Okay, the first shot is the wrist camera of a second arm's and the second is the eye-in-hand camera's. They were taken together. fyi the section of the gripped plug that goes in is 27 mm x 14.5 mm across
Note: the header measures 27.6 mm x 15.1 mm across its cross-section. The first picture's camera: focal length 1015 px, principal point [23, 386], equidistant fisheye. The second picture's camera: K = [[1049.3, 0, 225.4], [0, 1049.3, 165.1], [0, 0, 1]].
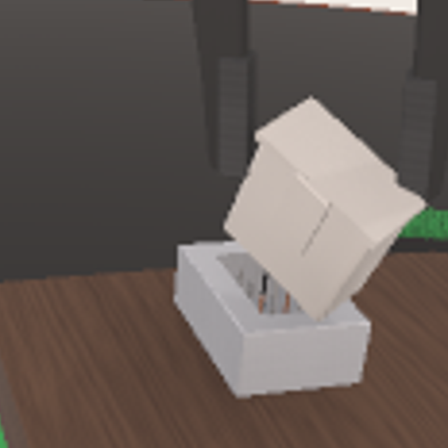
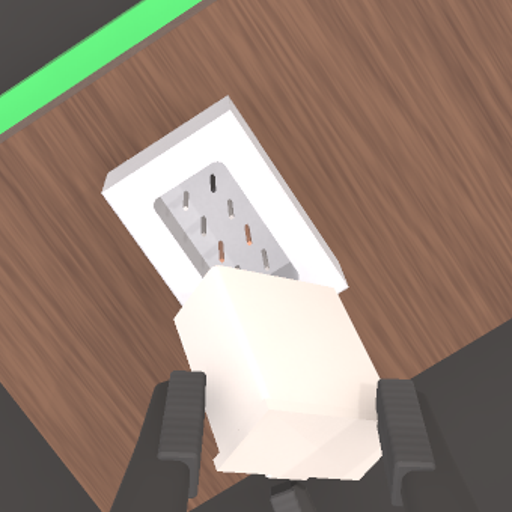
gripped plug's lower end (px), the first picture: [293, 256]
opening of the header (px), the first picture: [270, 280]
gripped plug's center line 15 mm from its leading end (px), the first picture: [317, 214]
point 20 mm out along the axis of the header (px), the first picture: [282, 192]
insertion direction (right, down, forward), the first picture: [0.00, 0.83, 0.55]
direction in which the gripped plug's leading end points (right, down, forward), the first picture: [-0.07, 0.42, 0.91]
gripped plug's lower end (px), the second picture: [255, 303]
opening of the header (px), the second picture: [227, 241]
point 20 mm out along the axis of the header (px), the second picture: [230, 280]
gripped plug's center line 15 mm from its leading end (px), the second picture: [284, 371]
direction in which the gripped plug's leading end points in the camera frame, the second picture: [-0.30, -0.65, 0.70]
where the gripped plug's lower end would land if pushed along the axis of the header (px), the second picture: [252, 282]
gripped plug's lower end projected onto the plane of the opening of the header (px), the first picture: [286, 301]
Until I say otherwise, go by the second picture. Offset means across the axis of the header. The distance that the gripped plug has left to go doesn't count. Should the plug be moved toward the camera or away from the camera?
toward the camera
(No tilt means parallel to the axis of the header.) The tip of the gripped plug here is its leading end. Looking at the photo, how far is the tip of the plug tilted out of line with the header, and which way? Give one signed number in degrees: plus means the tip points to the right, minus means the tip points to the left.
-12°
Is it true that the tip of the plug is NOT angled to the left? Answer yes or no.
no
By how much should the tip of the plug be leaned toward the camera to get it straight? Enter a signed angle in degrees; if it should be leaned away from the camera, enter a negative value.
-30°
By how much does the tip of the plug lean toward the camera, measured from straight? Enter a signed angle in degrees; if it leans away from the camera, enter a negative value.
30°
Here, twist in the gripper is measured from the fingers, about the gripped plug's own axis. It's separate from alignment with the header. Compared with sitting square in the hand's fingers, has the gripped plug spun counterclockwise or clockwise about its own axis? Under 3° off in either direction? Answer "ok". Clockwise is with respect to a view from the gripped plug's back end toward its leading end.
clockwise
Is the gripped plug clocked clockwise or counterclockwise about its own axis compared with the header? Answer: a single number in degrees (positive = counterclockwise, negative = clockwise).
30
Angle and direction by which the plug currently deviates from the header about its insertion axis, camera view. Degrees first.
30° counterclockwise
